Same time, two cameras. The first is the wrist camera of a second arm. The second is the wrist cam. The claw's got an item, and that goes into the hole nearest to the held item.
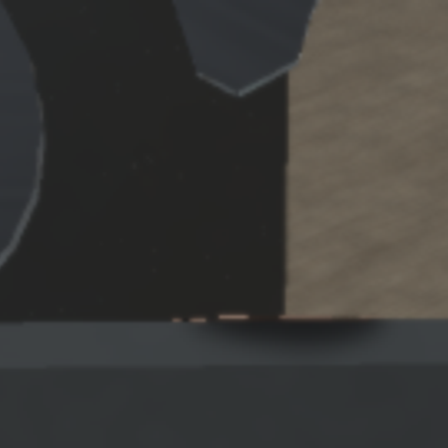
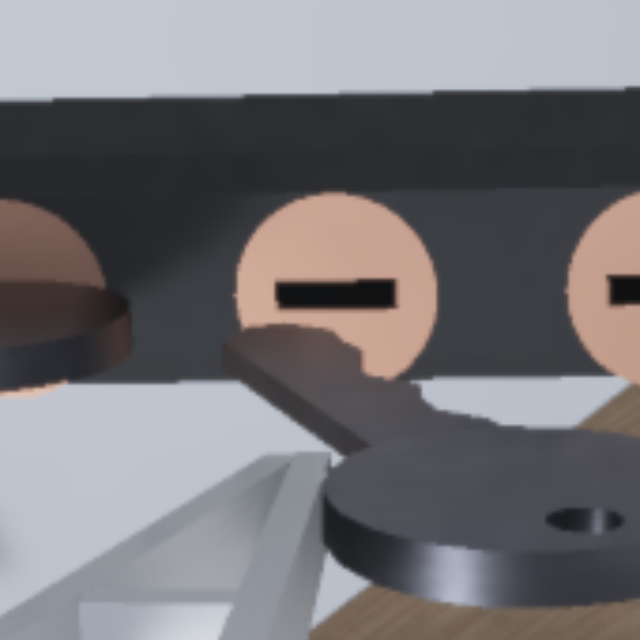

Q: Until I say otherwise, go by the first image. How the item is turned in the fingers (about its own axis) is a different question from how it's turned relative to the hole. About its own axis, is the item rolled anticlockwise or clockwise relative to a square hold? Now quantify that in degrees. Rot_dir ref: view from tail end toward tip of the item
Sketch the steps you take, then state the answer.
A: Across its tip, its midline runs from (196, 73) to (238, 94)
Square in the fingers, that would run from (196, 73) to (238, 94)
So it's rolled about 0°
Answer: 0°

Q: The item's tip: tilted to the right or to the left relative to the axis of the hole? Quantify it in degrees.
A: 27° left

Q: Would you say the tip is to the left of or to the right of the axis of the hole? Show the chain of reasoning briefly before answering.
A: Tip at (217, 84), hole at (282, 325)
Gap along the axis ≈ 13.1 mm
Pushed straight in, it lands at (222, 325)
Its miss has a component of 59.7 px to the left
Scale that way ≈ 17.72 px/mm
Offset = 59.7 / 17.72 = 3.4 mm
Answer: left
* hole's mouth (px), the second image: (336, 295)
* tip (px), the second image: (267, 338)
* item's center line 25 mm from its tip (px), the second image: (415, 436)
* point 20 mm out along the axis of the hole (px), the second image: (306, 363)
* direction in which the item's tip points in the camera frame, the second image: [-0.42, -0.35, 0.84]
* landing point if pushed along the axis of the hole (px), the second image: (289, 295)

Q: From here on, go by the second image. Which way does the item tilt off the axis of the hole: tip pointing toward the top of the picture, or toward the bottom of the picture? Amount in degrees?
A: 1° up

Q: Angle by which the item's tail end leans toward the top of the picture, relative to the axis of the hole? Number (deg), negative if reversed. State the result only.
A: -1
